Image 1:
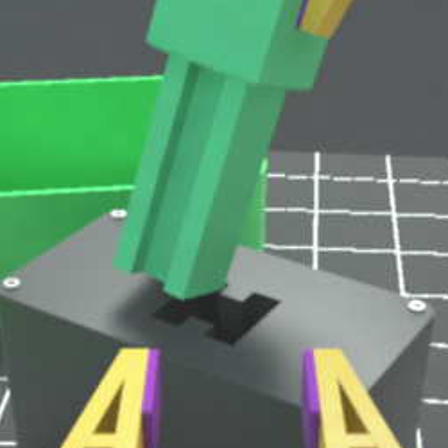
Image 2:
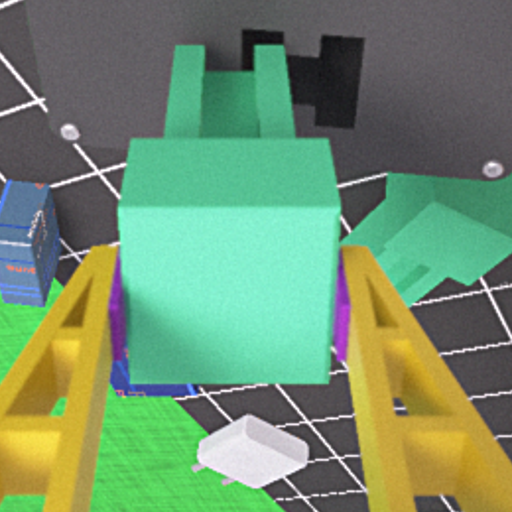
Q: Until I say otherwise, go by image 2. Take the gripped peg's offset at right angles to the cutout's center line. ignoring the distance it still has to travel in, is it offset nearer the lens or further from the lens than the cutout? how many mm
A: further from the lens, 2.7 mm
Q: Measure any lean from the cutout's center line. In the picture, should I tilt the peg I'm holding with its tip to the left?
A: No
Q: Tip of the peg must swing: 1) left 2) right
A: 2
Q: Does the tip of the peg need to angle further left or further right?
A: Further right
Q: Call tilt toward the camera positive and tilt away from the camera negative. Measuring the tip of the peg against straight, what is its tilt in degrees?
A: -21°
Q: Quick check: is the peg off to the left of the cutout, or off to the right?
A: It's off to the left.
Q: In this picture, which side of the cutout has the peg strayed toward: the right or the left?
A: It has strayed toward the left.
